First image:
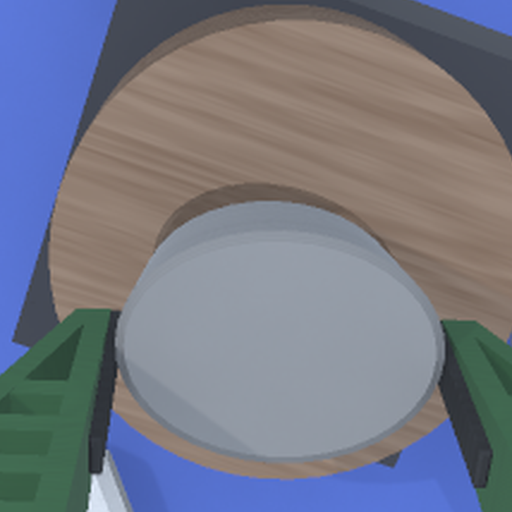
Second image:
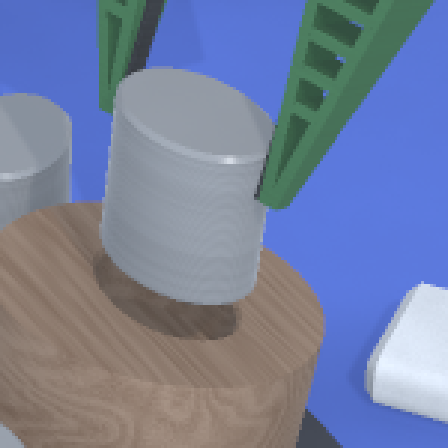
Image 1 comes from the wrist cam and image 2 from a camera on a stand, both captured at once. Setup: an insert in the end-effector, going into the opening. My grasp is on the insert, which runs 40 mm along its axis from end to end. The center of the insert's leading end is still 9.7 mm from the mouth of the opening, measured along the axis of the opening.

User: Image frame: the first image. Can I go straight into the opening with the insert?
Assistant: No. Swing the insert's tail end 9° away from the camera, pivoting on its leading end. Twist it 17° clockwise, as seen from its tail end. Move the insert 1.5 mm right and 1.4 mm away from the camera. Then slide it straight in.
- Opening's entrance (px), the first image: [278, 281]
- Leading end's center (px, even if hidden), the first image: [270, 293]
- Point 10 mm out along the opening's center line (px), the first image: [280, 301]
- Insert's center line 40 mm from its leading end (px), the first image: [278, 351]
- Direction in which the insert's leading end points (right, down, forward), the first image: [0.06, -0.23, 0.97]
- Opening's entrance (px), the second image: [166, 289]
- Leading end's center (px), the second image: [176, 258]
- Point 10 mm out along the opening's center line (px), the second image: [174, 252]
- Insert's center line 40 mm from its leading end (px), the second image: [196, 112]
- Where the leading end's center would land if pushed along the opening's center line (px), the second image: [168, 294]
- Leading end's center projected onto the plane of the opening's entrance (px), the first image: [268, 274]
